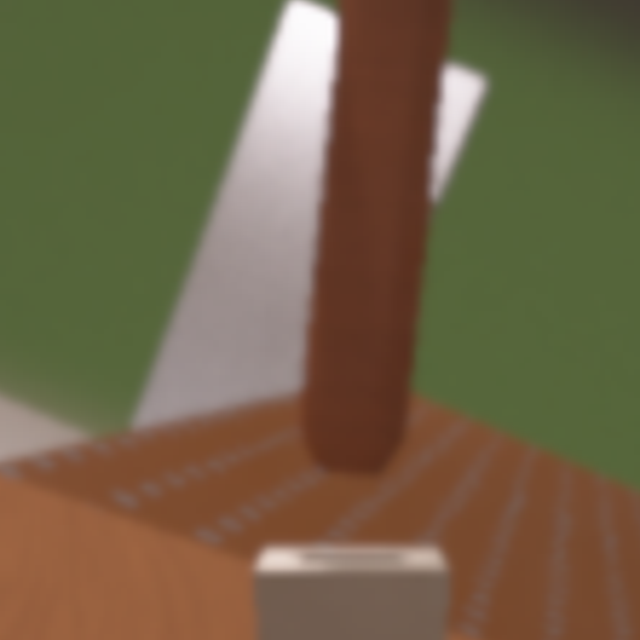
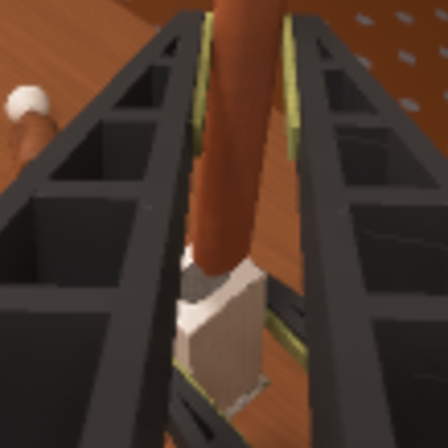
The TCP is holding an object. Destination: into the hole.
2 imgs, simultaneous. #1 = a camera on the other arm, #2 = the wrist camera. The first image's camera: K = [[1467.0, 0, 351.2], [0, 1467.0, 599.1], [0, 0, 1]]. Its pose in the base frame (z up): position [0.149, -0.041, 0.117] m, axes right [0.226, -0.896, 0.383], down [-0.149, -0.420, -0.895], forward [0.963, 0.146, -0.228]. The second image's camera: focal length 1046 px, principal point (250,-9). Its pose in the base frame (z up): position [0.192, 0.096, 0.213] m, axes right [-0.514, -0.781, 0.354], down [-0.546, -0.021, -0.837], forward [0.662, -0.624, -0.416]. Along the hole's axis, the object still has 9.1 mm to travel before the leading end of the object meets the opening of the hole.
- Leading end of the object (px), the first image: (347,472)
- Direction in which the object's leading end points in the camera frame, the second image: [-0.10, 0.81, 0.57]
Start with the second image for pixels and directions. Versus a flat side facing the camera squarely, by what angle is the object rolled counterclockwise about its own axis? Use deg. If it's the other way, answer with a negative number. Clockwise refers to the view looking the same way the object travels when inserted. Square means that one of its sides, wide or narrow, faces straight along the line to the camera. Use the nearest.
34
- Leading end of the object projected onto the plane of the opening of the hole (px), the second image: (219,297)
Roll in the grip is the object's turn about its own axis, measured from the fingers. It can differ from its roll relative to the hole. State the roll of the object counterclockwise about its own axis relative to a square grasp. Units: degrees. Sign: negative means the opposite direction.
31
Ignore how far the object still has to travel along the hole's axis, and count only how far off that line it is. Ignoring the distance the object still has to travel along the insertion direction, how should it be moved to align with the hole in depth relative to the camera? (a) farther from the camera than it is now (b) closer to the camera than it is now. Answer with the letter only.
a
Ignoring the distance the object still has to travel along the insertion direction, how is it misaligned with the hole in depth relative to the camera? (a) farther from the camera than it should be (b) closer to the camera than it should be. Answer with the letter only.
b
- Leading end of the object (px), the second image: (219,266)
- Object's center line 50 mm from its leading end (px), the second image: (246,41)
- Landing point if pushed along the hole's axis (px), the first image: (347,564)
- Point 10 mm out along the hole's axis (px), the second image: (201,244)
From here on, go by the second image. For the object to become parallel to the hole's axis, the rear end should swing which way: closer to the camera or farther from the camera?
Closer
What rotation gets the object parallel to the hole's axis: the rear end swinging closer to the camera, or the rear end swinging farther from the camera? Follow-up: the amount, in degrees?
Closer, 4 degrees
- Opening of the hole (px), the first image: (351,557)
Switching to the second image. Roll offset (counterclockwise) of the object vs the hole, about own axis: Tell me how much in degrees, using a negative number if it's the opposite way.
-14
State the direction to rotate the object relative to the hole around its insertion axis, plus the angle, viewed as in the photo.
counterclockwise, 14°
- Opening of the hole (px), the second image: (201,278)
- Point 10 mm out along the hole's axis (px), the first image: (351,460)
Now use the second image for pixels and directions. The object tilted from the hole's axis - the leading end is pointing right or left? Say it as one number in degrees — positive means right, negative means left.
-5
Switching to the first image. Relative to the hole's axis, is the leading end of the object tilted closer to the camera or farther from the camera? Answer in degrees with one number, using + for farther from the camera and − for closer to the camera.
0
